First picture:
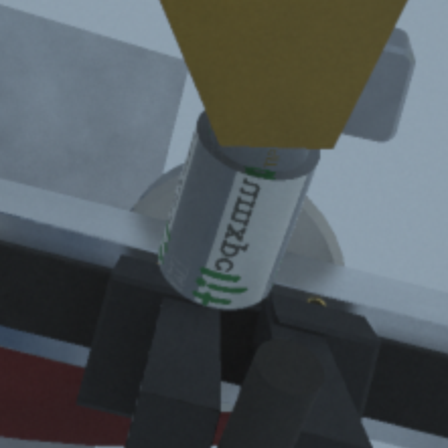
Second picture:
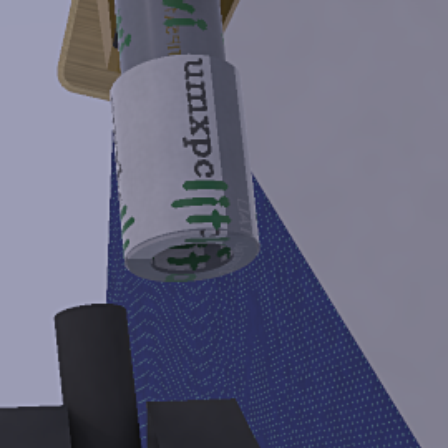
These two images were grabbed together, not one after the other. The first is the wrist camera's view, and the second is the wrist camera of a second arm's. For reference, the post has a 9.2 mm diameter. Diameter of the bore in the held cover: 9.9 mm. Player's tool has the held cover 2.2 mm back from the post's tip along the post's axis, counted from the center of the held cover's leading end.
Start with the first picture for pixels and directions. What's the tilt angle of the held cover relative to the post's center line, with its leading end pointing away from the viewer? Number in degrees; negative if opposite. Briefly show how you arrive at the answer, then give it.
Leading end at (215, 266)
10 mm back along its center line: (234, 210)
If it were straight, that would be at (237, 209)
The difference has a component of 2.5 px toward the viewer
At about 4.55 px/mm, that's 2.5 / 4.55 = 0.5 mm
Its back end leans asin(0.5 / 10) = 3° that way, so its leading end points away from the viewer
So: 3

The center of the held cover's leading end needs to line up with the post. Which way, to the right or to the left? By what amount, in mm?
right, 13.7 mm

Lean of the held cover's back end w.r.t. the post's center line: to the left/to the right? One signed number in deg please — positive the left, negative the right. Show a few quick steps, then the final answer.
Leading end at (215, 266)
10 mm back along its center line: (234, 210)
If it were straight, that would be at (237, 209)
The difference has a component of 1.7 px to the left
At about 7.72 px/mm, that's 1.7 / 7.72 = 0.2 mm
Its back end leans asin(0.2 / 10) = 1° that way, so its leading end points to the right
So: 1

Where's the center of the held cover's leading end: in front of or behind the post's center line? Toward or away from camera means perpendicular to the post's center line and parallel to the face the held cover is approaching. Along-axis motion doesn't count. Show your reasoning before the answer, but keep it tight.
The first picture: leading end at (215, 266), post at (289, 366)
The second picture: leading end at (192, 259), post at (90, 314)
Let g be the gap along the axis, d the offset away from the first picture's camera, and s the offset to the right in the first picture
s ≈ -13.7 mm
In the first picture it looks 7.5 mm out along the axis: 0.75 g + 0.67 d + 0.04 s = 7.5
In the second picture it looks 5.1 mm out along the axis: 0.96 g + 0.27 d - 0.03 s = 5.1
Solving: g = 2.2 mm, d = 9.6 mm
So: behind
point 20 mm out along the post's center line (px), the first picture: (342, 245)
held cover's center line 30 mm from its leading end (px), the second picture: (169, 29)
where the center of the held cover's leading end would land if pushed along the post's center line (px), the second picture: (194, 276)
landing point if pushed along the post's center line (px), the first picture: (211, 278)

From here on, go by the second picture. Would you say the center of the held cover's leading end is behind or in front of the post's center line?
in front
